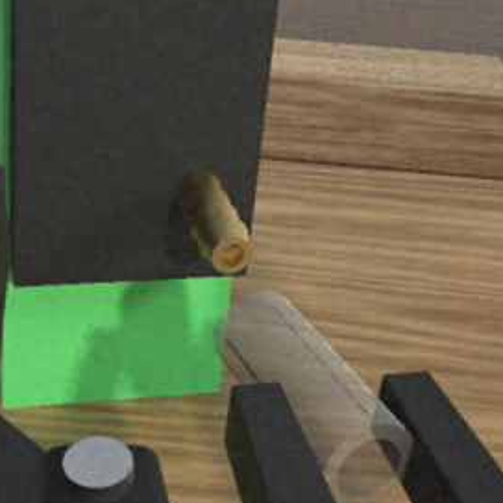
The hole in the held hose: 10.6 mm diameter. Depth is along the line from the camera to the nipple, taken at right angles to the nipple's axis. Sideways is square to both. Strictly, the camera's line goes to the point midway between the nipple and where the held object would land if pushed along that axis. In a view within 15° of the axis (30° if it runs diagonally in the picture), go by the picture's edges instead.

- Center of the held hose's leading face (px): (253, 328)
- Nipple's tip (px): (232, 255)
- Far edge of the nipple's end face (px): (240, 270)
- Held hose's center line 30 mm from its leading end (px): (337, 430)
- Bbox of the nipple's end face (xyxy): [211, 237, 252, 273]
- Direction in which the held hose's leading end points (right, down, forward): [-0.35, -0.41, 0.84]
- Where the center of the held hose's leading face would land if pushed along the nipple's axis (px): (228, 279)
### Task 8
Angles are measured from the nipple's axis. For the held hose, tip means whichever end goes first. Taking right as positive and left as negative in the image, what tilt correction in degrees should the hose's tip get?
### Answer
8.1°
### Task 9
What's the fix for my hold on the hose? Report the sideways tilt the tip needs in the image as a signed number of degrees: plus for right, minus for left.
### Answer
8.1°
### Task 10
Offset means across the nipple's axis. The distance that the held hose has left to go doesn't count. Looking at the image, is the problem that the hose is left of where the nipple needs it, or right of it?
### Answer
It's left of it.
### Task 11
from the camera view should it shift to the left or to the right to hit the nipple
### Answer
to the right
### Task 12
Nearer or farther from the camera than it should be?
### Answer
farther
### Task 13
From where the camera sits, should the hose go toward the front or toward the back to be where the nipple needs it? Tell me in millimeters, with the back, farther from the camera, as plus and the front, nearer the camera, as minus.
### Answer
-4.6 mm
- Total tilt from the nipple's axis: 8.9°
